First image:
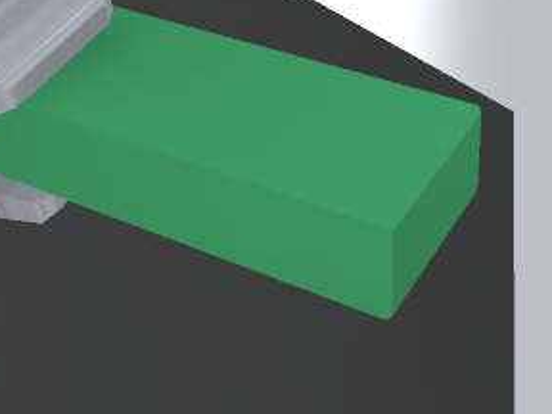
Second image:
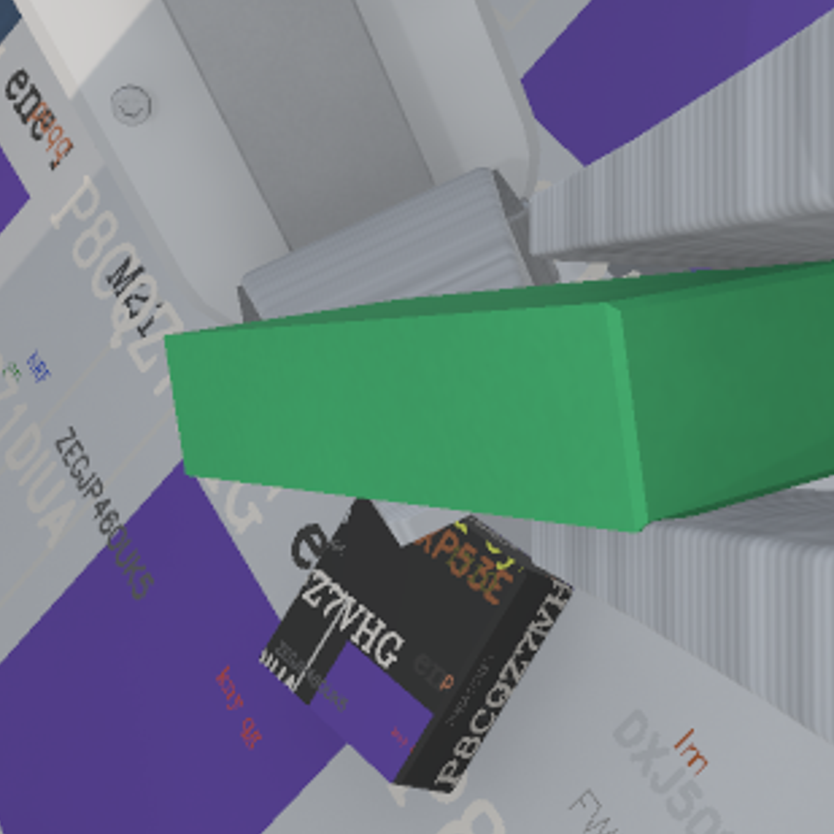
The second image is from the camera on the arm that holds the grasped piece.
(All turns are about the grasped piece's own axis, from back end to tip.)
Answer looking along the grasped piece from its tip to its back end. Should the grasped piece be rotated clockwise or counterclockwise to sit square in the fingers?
Counterclockwise
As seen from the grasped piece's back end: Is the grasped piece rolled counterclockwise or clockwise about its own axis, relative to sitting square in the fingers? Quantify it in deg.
Counterclockwise, 9°
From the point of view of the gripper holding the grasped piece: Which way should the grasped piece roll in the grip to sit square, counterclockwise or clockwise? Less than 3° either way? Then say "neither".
Clockwise
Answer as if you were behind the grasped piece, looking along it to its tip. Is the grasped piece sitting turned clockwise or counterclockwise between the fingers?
Counterclockwise
